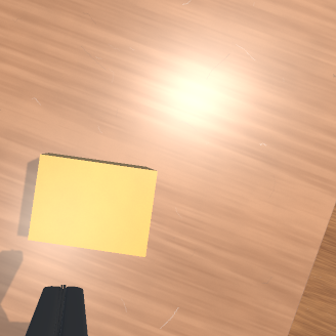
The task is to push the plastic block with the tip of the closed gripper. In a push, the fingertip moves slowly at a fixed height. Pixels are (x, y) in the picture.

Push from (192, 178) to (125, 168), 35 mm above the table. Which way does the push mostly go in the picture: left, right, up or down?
left

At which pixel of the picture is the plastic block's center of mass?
(92, 199)

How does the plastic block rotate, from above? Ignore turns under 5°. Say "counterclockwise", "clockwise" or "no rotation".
counterclockwise
